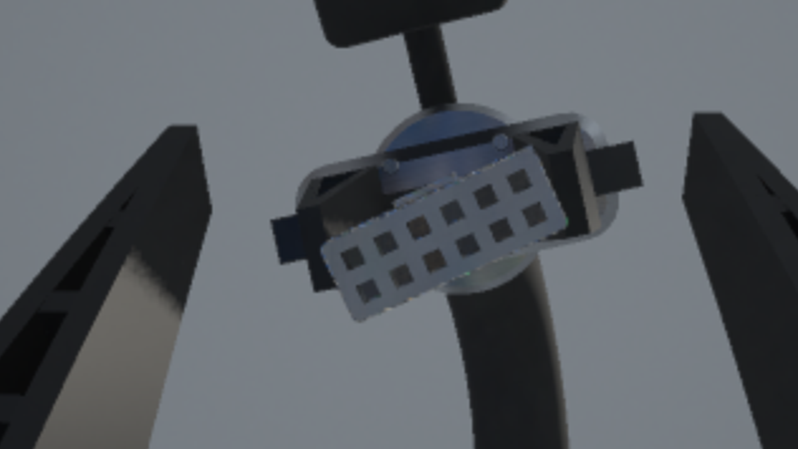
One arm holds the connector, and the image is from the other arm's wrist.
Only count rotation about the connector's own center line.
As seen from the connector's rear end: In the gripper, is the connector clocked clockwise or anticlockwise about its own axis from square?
clockwise
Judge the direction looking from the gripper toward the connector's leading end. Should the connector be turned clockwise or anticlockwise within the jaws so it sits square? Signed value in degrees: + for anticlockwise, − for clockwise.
+13
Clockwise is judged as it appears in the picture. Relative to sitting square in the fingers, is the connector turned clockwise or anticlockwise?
anticlockwise
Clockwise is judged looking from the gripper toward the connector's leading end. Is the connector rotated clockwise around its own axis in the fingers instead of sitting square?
yes
